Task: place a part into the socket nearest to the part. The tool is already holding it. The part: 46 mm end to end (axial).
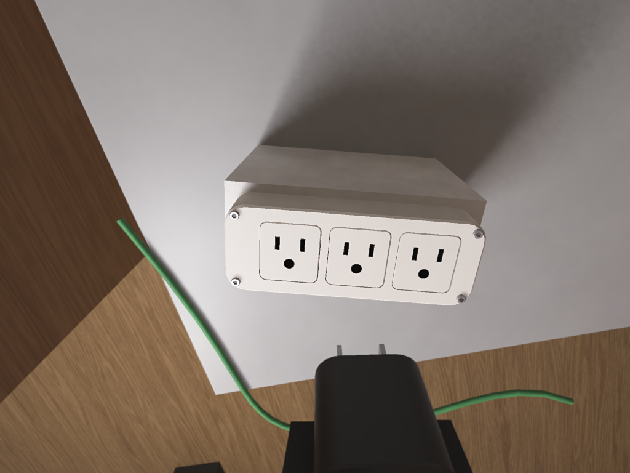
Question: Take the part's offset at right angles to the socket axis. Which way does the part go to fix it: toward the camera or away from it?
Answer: Away from the camera, 5.0 mm.
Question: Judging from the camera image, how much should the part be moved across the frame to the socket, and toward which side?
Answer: 4.5 mm toward the right
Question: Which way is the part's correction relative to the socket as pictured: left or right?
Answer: Right
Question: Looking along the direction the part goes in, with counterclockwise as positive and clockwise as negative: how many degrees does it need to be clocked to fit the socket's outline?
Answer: -6°
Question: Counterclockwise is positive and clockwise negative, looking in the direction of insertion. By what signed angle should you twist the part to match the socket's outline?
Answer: -6°
